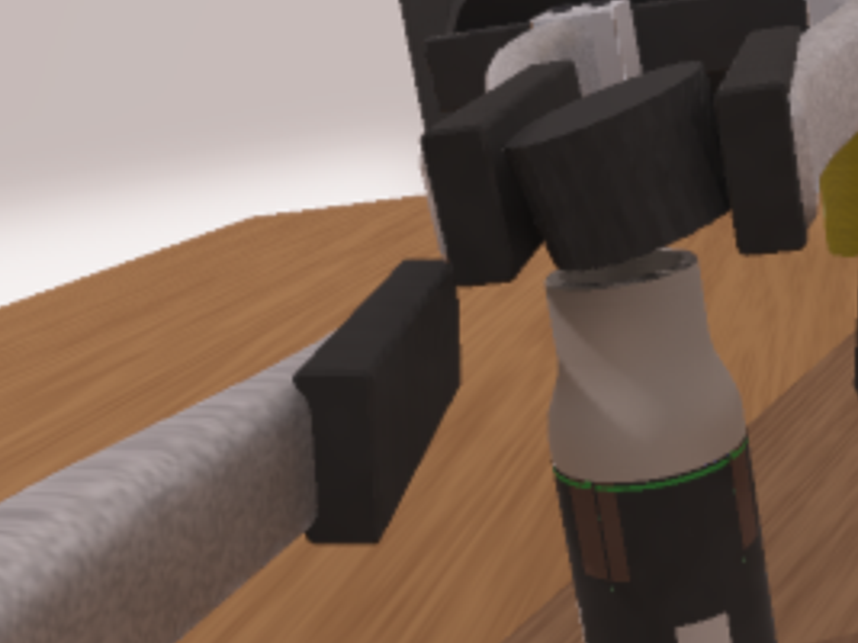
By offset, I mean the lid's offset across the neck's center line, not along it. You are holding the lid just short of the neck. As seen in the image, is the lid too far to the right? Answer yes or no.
Yes
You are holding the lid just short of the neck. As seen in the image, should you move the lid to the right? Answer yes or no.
No
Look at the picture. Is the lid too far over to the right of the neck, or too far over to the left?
right
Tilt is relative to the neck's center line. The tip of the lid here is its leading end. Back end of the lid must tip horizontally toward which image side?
Right
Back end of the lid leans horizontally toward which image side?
Left
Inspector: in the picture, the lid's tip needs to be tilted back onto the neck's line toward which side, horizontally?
Left
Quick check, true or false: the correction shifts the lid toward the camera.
False
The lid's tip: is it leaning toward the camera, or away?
away
